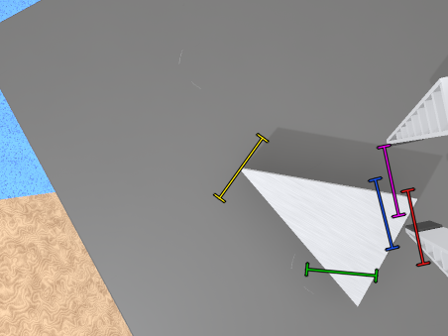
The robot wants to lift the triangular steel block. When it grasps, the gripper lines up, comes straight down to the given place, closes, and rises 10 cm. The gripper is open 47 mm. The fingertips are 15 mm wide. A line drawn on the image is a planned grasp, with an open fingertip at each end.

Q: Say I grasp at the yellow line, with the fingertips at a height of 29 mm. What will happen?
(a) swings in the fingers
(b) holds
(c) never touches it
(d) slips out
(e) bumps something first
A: d
